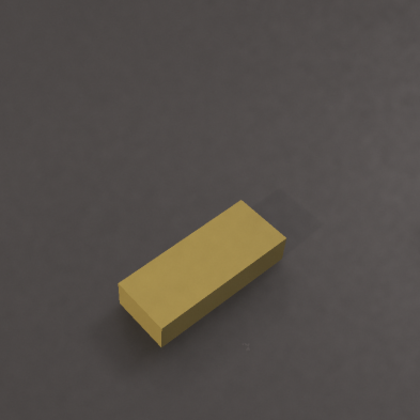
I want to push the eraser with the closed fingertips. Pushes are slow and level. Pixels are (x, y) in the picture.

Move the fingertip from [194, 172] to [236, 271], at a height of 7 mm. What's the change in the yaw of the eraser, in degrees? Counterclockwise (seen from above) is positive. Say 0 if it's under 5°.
-51
